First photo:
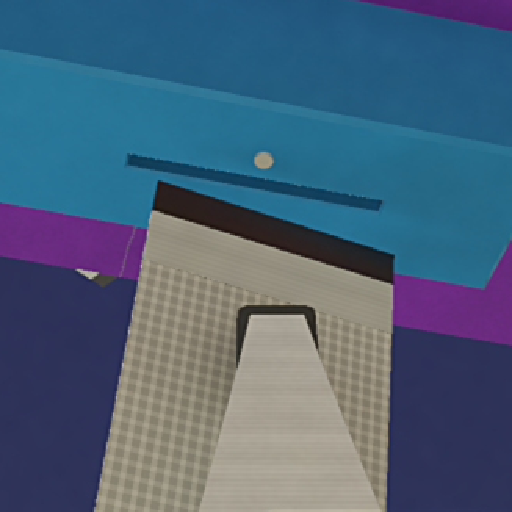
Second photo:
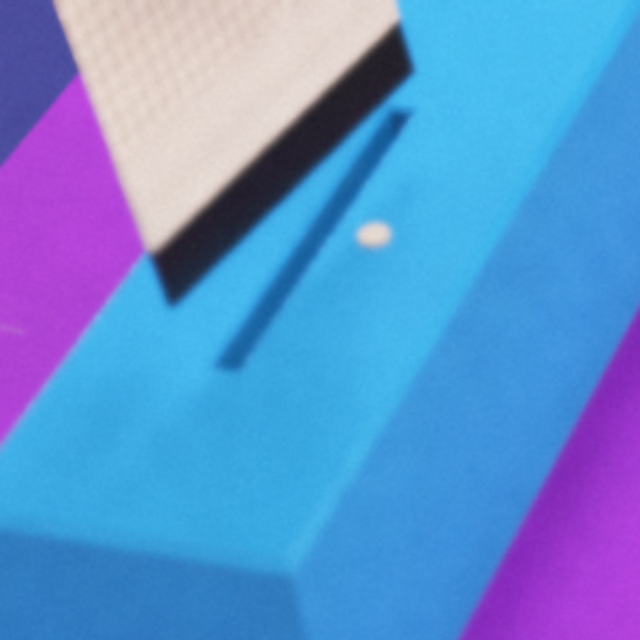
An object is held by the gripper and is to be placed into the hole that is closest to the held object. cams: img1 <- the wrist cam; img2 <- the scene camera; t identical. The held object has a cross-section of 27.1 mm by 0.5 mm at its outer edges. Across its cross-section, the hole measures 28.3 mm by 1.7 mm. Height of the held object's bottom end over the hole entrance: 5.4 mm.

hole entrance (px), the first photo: x=255, y=185
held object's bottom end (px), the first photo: x=278, y=219
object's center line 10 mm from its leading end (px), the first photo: x=269, y=298
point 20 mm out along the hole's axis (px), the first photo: x=247, y=326
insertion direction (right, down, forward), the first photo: [0.06, -0.72, 0.70]
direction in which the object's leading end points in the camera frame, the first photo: [0.11, -0.80, 0.59]
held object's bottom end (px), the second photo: x=297, y=184
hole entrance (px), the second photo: x=316, y=231
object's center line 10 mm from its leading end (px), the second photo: x=249, y=42
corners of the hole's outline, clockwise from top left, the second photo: x=388, y=107, x=413, y=109, x=237, y=368, x=210, y=364
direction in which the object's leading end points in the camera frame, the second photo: [0.18, 0.77, 0.61]
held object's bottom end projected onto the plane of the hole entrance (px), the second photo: x=311, y=255
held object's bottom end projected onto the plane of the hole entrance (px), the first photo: x=279, y=184
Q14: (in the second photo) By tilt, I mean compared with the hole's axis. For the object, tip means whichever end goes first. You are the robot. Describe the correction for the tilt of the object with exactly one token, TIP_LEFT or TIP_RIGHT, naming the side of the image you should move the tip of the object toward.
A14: TIP_LEFT
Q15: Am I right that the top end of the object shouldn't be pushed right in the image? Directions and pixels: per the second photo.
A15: No
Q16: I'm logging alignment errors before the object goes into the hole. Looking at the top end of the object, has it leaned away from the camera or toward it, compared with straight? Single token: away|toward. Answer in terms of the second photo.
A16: away
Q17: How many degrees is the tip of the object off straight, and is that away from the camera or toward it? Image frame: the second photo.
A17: 5°, toward the camera
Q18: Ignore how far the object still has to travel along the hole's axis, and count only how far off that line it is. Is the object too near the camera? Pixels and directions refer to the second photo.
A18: Yes
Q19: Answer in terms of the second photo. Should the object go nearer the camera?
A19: No
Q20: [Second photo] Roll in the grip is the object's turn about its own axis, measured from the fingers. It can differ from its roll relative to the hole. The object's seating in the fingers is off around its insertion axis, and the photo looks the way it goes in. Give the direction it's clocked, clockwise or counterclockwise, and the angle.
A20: clockwise, 20°
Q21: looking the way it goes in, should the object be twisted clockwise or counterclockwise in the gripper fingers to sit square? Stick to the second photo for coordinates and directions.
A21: counterclockwise
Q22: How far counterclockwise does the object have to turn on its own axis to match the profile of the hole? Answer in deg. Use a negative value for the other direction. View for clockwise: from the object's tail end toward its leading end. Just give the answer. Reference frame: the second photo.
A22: +10
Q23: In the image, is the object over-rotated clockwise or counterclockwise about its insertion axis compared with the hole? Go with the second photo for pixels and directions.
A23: clockwise
